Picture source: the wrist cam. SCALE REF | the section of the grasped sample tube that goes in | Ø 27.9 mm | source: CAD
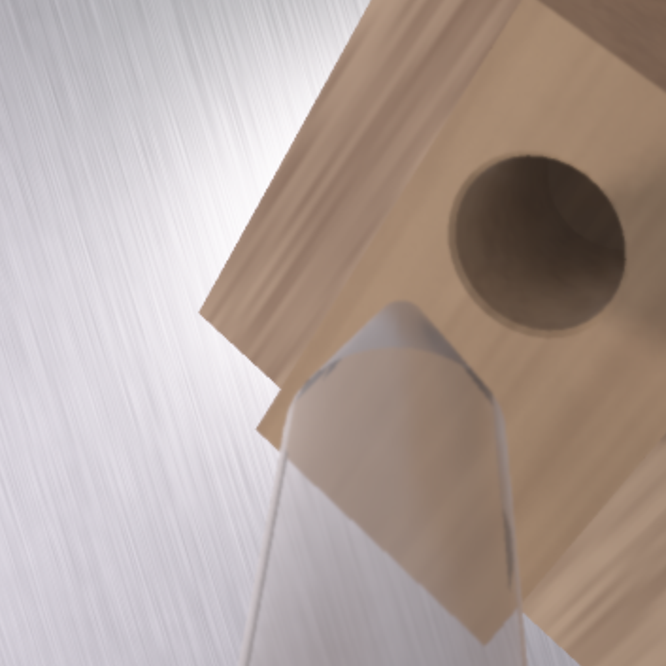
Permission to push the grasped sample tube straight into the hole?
No. Swing the grasped sample tube's tail end 25° left and 13° up in the image, pivoting on its tip. Move the grasped sample tube 14.6 mm right and 8.4 mm up in the image. Then guide it straight in.
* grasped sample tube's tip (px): [401, 320]
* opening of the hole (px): [535, 245]
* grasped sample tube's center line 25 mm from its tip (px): [395, 437]
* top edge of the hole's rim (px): [536, 156]
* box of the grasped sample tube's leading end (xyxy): [378, 300, 424, 339]
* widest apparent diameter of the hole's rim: 184 px
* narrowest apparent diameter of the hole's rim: 161 px
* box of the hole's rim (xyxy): [453, 156, 624, 332]
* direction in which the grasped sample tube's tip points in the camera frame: [-0.01, -0.40, 0.92]
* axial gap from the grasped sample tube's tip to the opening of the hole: 17.2 mm
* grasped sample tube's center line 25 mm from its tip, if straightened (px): [308, 389]
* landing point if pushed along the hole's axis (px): [450, 283]
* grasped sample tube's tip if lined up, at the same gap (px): [492, 280]
